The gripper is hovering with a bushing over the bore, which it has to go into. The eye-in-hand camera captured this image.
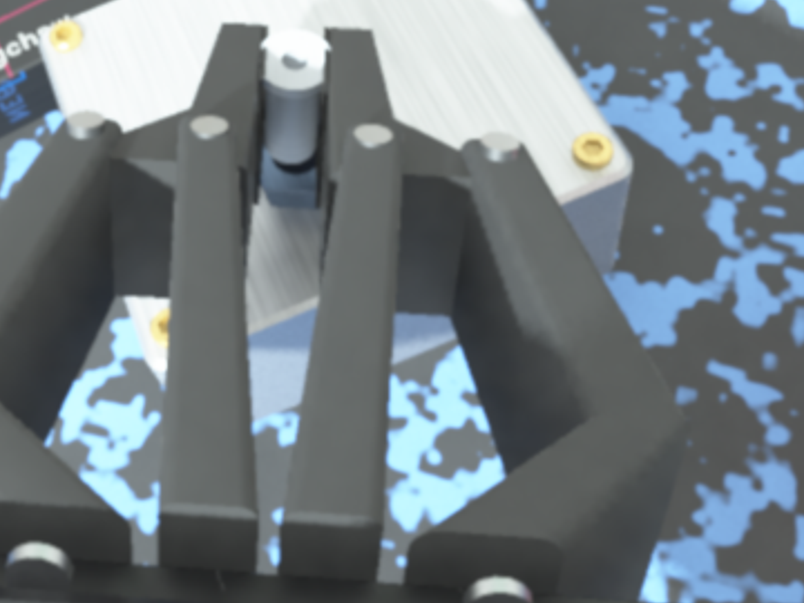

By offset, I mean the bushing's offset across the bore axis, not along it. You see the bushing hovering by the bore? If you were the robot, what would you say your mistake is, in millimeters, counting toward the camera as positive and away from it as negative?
+2.8 mm

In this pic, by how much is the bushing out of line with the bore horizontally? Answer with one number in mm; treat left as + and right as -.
+0.7 mm

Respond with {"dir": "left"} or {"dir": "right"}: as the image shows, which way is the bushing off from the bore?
{"dir": "left"}

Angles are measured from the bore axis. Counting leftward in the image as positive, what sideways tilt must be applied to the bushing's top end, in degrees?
11°

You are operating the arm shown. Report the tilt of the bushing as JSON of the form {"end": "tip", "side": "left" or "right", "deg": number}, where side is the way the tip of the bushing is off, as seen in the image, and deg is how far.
{"end": "tip", "side": "left", "deg": 11}

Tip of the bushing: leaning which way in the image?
Left
